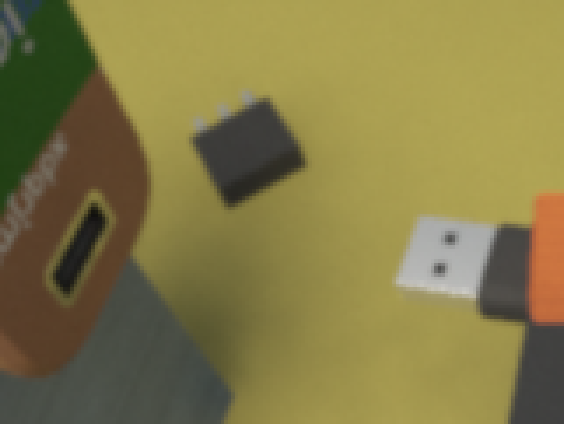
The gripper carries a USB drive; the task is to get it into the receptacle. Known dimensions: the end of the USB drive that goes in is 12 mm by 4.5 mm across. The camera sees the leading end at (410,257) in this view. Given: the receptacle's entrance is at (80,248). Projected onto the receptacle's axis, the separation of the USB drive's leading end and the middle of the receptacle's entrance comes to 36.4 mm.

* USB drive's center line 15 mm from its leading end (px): (510,272)
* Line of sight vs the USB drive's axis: 72°
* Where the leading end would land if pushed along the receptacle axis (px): (195,221)

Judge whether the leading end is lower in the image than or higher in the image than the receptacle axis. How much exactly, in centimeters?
Higher, 0.66 cm

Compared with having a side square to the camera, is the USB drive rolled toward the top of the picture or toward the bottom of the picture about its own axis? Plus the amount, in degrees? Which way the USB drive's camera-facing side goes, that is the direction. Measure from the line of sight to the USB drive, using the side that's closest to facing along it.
Up, 32°

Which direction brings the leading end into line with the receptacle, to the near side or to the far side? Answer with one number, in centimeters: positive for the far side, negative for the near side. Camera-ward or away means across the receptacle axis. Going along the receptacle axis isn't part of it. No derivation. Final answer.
-2.82
